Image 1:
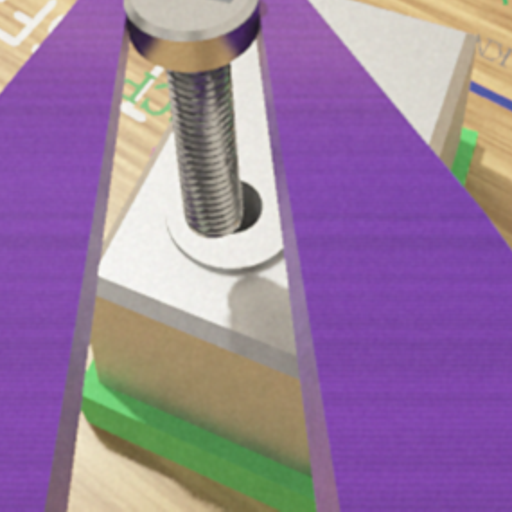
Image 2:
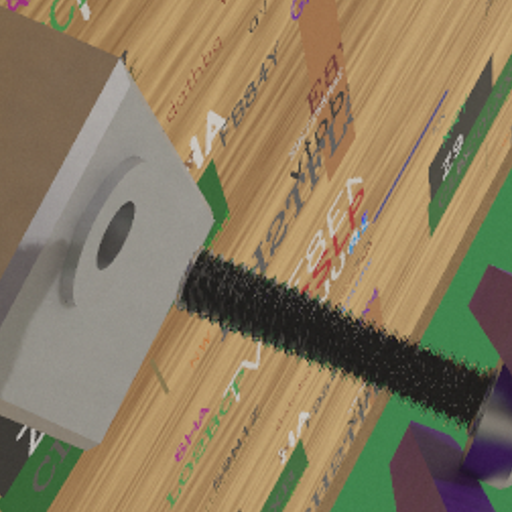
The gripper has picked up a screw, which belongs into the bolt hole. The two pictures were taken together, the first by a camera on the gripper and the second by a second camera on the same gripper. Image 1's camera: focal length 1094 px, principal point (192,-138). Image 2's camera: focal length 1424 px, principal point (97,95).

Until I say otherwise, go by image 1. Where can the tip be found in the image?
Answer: (213,215)

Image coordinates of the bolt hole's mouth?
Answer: (231,205)

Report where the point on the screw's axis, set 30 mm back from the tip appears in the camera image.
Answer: (196,50)

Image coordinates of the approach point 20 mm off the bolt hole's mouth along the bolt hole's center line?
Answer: (228,120)

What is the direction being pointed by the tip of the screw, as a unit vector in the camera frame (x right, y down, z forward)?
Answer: [0.08, 0.82, 0.57]

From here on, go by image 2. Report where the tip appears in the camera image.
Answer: (187,276)

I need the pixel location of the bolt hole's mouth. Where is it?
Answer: (115,235)

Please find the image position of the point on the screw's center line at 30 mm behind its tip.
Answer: (445,386)

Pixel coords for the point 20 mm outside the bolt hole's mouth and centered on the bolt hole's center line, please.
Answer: (263,307)

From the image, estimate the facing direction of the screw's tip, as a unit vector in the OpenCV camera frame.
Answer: [-0.90, -0.35, 0.27]

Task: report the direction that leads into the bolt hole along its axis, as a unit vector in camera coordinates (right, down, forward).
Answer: [-0.85, -0.39, 0.35]

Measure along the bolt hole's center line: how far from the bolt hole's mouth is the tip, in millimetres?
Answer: 12.7 mm

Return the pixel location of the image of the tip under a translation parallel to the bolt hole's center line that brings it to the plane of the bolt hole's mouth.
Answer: (90,229)

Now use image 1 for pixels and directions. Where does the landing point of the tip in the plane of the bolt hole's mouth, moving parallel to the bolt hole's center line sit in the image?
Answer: (216,266)

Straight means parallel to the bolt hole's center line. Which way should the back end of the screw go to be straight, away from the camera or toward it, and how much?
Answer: Toward the camera, 5 degrees.

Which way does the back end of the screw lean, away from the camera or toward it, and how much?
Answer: Away from the camera, 5 degrees.

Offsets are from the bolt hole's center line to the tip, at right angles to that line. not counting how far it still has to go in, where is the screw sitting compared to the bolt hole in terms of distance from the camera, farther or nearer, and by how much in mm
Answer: nearer, 9.5 mm

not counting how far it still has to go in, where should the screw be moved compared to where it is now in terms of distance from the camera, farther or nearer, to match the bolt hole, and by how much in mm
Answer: farther, 9.5 mm
